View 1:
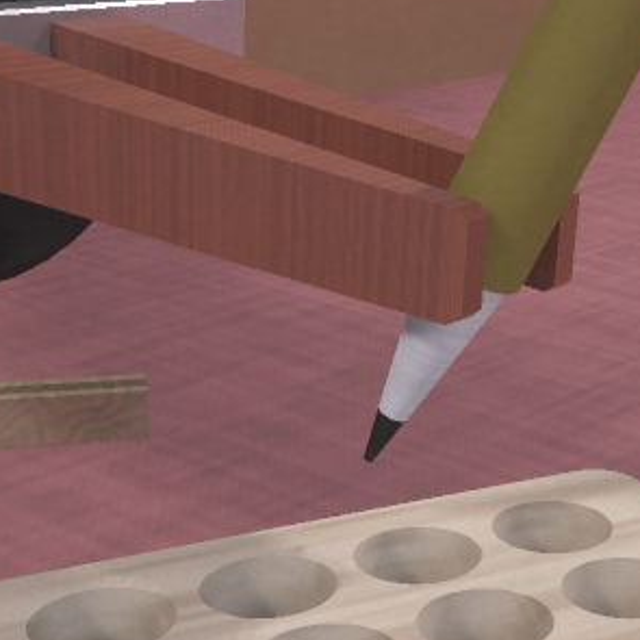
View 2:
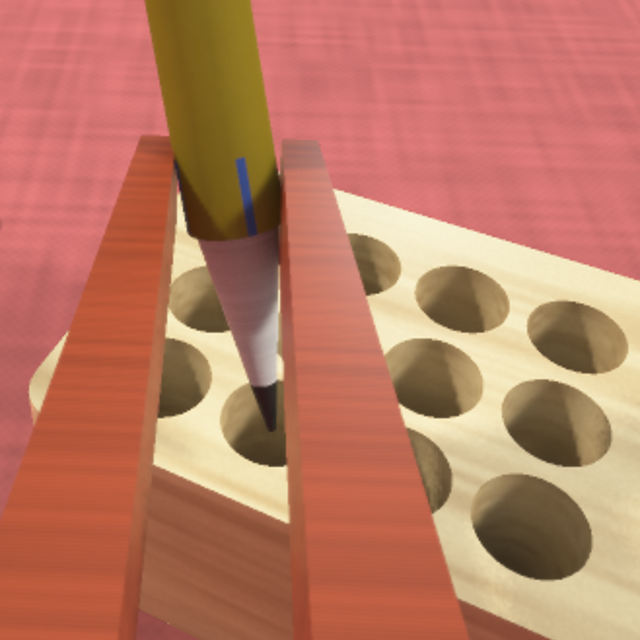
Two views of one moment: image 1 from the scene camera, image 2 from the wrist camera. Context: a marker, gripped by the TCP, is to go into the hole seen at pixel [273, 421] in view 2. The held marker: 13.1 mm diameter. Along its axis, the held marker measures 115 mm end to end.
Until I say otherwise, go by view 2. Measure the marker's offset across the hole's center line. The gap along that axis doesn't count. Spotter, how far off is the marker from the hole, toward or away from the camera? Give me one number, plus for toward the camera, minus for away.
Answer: +9.3 mm
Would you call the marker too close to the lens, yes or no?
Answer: Yes
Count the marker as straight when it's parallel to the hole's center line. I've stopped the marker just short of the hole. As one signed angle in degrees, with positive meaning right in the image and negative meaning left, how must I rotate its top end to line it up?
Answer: 12.9°
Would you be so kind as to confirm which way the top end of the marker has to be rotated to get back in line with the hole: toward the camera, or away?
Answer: Toward
